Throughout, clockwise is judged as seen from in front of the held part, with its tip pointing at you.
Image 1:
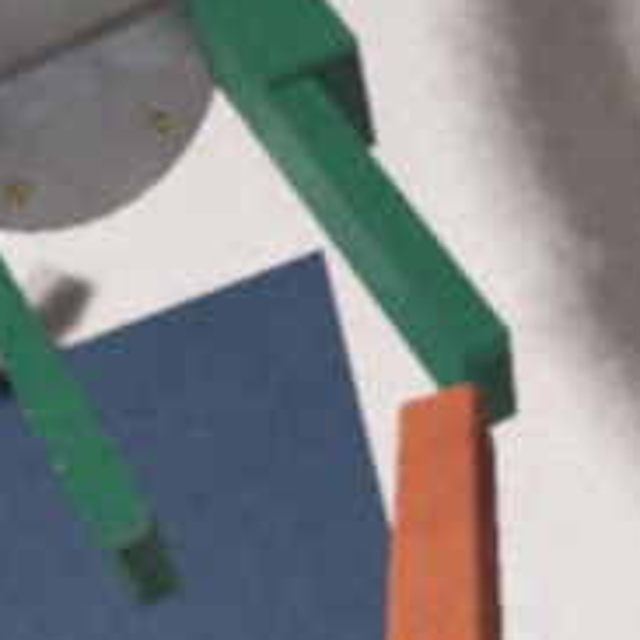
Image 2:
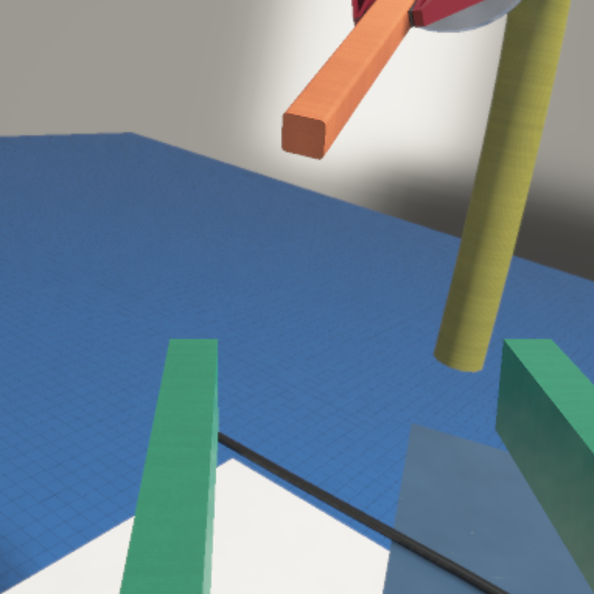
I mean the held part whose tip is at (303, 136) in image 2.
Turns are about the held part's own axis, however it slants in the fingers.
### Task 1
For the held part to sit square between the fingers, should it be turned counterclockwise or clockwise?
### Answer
Counterclockwise

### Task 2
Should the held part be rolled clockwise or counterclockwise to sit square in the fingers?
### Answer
Counterclockwise
